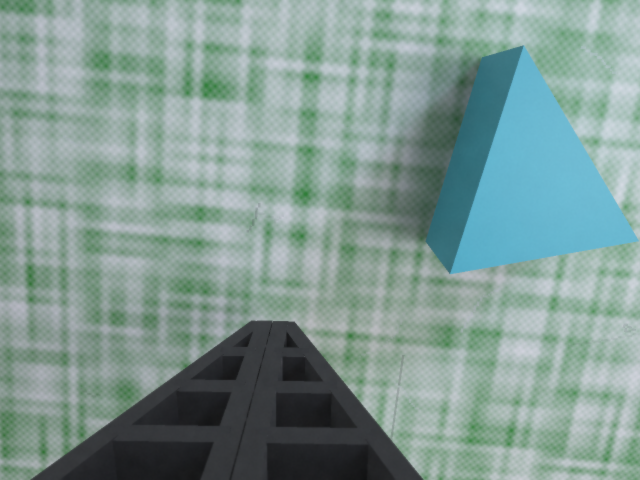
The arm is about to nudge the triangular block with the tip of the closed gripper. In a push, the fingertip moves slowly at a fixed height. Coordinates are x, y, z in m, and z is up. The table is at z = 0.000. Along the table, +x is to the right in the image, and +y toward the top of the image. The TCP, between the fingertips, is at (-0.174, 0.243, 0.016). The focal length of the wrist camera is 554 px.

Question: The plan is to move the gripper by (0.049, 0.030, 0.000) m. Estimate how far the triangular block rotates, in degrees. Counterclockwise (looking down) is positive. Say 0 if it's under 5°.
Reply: 33

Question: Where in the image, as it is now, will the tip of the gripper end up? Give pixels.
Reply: (507, 201)
